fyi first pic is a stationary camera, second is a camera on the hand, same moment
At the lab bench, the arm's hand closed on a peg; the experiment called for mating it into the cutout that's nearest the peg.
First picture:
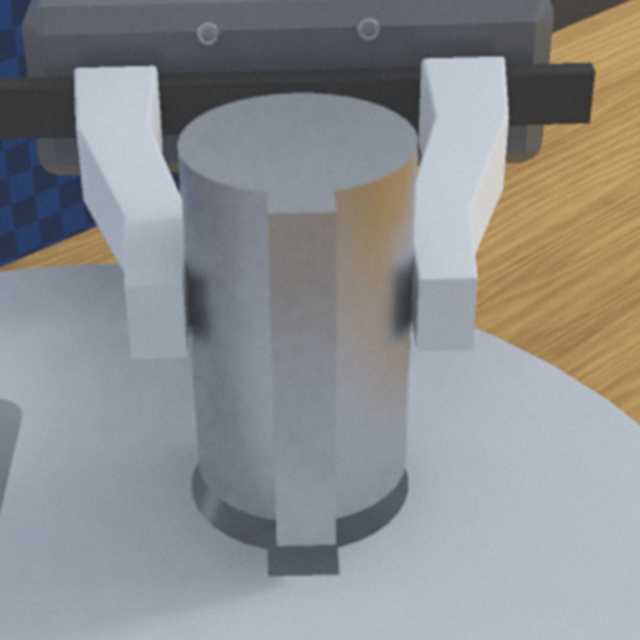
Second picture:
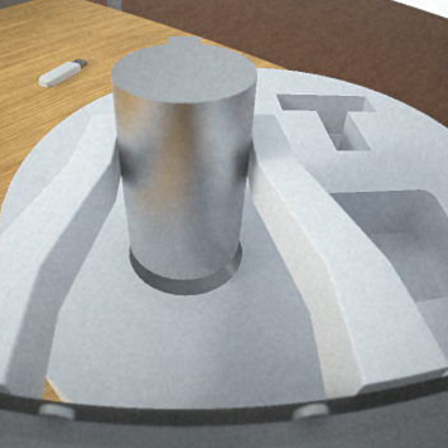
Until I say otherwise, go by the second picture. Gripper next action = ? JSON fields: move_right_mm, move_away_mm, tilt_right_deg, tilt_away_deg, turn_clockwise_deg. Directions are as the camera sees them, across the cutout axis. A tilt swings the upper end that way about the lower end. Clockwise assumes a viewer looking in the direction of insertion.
{"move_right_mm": 0.5, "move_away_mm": -0.6, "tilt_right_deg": 0, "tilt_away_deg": 0, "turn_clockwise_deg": 0}
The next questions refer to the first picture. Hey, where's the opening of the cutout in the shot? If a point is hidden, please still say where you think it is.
(299, 480)
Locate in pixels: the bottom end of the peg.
(302, 455)
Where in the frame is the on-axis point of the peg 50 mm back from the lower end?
(298, 211)
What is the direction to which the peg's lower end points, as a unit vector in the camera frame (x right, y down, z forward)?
[0.03, 0.83, 0.56]
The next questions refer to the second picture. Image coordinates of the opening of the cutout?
(185, 249)
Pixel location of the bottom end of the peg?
(184, 236)
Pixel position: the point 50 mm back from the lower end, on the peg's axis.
(184, 110)
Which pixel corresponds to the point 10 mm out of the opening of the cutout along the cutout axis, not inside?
(185, 230)
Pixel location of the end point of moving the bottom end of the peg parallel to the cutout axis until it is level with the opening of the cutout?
(184, 248)
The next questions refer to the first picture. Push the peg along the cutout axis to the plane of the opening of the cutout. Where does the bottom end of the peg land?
(302, 482)
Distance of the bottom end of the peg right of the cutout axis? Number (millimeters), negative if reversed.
+0.5
